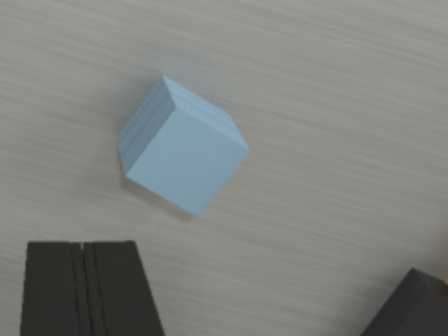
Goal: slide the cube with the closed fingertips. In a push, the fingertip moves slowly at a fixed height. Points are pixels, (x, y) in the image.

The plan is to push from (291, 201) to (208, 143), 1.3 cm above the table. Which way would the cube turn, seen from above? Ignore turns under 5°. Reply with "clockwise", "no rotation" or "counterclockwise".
counterclockwise

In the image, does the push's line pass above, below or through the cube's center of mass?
Above it

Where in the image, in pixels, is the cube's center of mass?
(179, 143)
